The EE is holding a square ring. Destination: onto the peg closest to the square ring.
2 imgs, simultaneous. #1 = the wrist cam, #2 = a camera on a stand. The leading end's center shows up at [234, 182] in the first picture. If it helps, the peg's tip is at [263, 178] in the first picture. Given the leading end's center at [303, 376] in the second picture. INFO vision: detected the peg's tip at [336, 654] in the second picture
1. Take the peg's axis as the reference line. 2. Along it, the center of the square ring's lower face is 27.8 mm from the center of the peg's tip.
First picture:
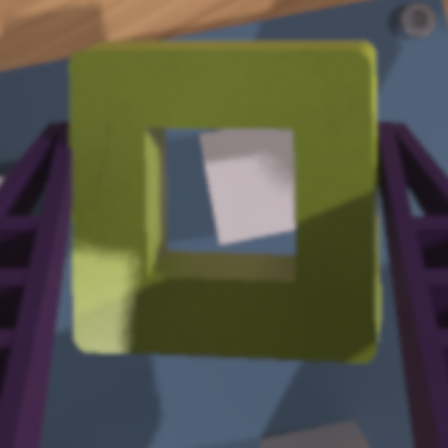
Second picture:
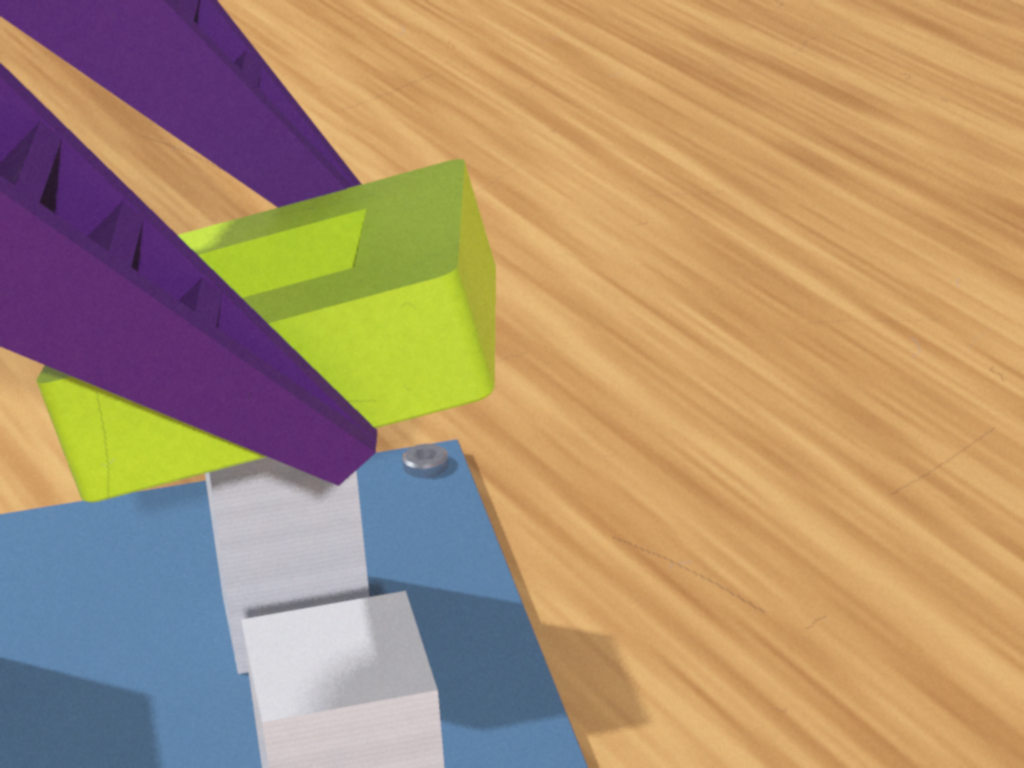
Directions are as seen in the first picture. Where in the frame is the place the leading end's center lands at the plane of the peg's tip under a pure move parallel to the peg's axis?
[233, 182]
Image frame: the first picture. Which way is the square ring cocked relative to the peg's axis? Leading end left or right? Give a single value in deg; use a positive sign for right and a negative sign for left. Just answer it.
10
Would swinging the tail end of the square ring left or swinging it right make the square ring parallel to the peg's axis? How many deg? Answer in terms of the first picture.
Right, 10 degrees
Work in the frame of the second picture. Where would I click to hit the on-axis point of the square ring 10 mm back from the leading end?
[269, 274]
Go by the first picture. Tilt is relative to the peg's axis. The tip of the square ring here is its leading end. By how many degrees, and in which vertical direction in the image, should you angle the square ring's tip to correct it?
12° down
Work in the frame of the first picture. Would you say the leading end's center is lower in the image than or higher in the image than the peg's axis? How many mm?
Lower, 0.6 mm
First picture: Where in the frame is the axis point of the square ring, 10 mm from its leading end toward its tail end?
[221, 201]
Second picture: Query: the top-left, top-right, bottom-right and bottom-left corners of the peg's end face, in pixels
[241, 619], [405, 590], [437, 690], [262, 722]
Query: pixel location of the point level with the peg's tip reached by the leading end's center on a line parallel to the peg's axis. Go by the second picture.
[332, 626]
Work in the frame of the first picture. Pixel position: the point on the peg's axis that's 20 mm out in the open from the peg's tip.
[267, 178]
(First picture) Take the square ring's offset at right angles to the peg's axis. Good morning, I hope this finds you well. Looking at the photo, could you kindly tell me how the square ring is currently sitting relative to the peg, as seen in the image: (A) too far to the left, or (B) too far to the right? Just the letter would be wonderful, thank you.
A
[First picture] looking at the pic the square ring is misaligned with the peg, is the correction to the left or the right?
to the right
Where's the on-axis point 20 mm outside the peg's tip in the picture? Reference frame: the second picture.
[316, 476]
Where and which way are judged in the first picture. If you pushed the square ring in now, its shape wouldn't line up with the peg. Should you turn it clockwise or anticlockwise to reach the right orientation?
Turn it anticlockwise.
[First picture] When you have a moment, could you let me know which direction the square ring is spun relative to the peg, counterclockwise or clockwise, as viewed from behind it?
Clockwise
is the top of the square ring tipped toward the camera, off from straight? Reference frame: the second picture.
no
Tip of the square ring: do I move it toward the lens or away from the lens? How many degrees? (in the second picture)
Away from the lens, 11°
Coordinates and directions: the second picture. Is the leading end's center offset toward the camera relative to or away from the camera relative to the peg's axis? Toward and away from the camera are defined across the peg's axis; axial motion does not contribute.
Away
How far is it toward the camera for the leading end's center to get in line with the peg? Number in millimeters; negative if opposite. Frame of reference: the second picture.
4.4
